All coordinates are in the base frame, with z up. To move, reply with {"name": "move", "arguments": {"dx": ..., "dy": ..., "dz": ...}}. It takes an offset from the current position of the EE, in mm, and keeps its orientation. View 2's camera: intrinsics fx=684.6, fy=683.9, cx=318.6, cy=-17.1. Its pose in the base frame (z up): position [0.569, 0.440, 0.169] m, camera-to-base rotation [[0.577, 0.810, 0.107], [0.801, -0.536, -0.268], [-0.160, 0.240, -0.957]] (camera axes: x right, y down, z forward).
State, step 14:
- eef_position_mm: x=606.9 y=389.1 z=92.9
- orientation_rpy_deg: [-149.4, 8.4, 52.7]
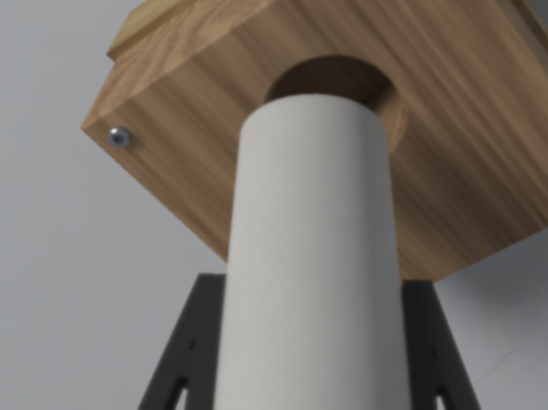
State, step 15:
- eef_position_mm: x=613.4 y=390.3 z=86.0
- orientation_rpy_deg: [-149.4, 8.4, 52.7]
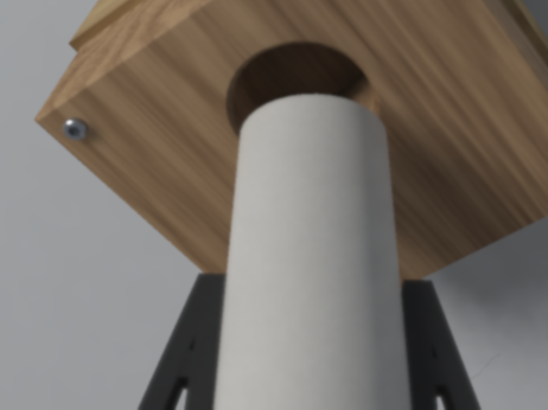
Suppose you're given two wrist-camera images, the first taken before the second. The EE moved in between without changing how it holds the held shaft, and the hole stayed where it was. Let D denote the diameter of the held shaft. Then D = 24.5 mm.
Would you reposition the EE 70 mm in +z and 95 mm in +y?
{"name": "move", "arguments": {"dx": 0.0, "dy": 95.0, "dz": 70.0}}

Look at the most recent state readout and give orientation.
[-149.4, 8.4, 52.7]
